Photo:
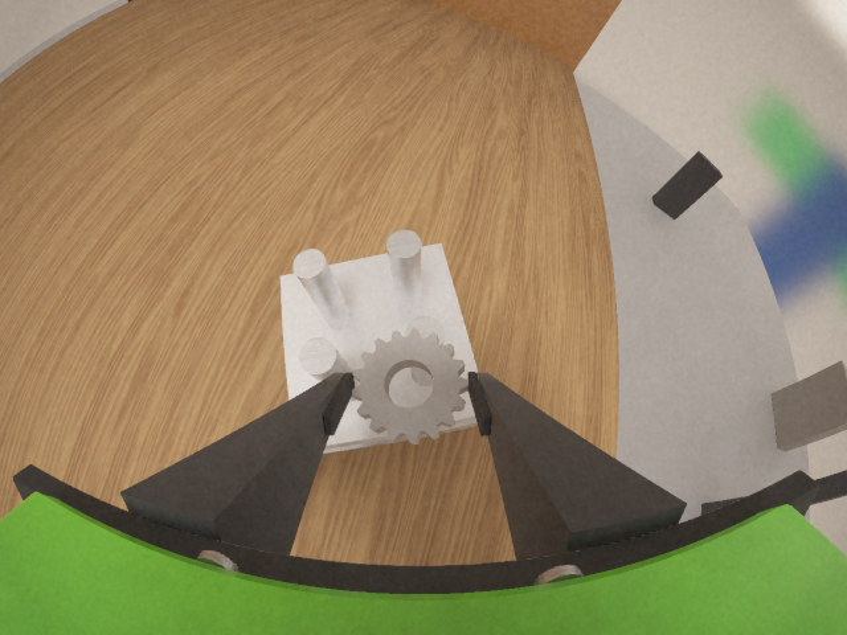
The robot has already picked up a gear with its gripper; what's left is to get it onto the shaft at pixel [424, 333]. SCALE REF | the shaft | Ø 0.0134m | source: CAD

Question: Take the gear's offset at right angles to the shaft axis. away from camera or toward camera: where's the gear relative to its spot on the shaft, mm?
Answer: toward camera, 19.5 mm
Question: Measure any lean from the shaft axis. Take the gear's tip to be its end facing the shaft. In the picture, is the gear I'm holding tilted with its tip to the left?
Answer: No
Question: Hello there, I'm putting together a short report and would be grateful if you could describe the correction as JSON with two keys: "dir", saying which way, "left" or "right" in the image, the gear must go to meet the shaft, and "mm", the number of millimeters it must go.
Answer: {"dir": "right", "mm": 5.5}
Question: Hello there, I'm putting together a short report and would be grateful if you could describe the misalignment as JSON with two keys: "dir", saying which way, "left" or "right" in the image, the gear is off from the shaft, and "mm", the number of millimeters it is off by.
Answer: {"dir": "left", "mm": 5.5}
